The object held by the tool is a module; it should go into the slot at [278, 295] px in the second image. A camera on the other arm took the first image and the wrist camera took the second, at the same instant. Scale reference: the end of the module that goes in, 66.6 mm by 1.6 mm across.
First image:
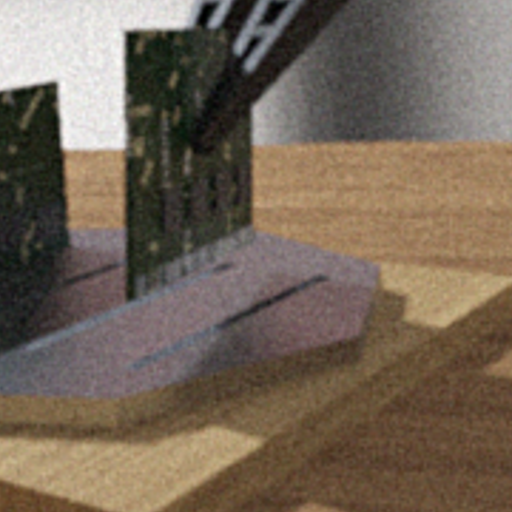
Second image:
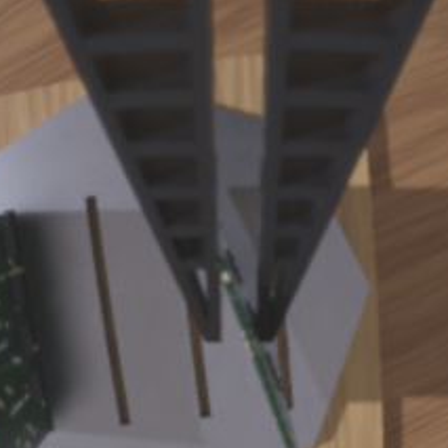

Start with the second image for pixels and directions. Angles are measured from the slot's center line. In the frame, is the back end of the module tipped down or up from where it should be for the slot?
up
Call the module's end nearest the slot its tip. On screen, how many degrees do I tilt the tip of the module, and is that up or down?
5°, up
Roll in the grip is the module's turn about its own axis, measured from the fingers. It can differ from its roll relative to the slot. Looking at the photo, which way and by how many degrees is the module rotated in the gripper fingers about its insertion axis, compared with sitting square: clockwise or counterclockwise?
counterclockwise, 21°
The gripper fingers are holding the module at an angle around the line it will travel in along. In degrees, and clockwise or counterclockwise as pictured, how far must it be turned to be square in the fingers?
21 degrees, clockwise
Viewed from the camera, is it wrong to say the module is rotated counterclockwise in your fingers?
No
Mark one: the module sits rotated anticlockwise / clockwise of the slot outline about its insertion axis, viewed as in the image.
anticlockwise
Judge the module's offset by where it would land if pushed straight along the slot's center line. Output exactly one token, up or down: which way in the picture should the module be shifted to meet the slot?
up
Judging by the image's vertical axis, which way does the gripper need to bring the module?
Up
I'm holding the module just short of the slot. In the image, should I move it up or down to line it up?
up
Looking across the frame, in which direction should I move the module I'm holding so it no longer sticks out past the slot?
To the right.
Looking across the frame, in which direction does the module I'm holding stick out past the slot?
To the left.
